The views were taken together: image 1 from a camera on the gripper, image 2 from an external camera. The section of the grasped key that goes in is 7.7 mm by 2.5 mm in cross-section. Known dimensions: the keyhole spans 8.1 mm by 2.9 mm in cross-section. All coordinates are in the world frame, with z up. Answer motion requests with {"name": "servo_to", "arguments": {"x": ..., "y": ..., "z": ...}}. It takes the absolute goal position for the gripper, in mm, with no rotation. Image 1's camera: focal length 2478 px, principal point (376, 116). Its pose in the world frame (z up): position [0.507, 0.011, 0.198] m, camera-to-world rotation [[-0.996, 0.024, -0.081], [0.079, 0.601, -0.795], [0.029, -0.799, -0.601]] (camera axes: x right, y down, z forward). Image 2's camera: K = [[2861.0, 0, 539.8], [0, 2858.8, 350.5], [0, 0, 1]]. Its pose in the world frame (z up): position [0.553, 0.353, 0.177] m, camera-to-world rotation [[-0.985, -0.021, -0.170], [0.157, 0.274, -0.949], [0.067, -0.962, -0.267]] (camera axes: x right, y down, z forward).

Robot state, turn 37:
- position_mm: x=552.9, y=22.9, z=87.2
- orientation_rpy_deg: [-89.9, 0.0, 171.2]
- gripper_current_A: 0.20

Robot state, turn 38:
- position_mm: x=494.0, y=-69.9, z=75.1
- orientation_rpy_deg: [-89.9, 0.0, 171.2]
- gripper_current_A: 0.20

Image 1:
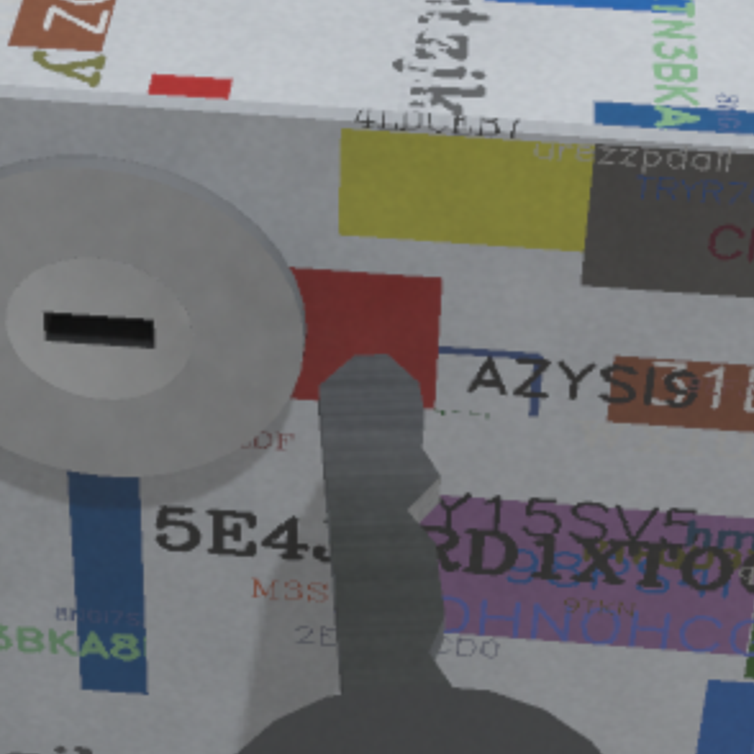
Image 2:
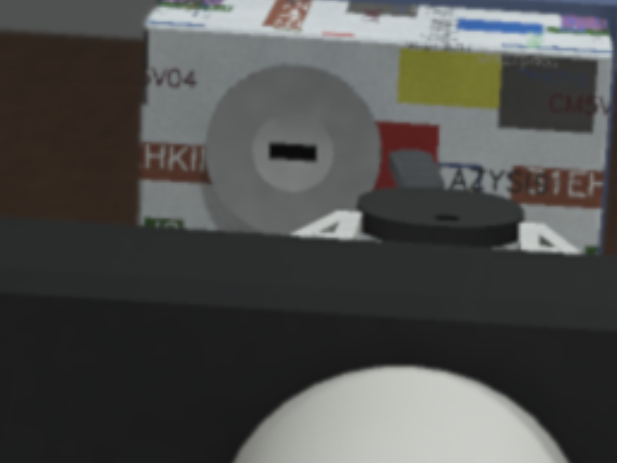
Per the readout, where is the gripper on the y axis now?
-69.9 mm
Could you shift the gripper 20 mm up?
{"name": "servo_to", "arguments": {"x": 494.0, "y": -69.9, "z": 95.1}}
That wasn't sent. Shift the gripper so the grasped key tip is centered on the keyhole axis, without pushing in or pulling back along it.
{"name": "servo_to", "arguments": {"x": 513.8, "y": -72.9, "z": 73.9}}
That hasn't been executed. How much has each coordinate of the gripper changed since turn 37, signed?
x=-58.9, y=-92.8, z=-12.1
